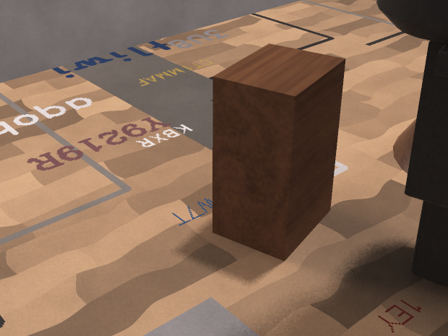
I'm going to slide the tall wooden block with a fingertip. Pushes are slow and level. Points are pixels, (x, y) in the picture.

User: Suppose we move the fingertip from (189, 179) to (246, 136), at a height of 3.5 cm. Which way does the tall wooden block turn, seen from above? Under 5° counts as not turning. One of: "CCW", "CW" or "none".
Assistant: CW
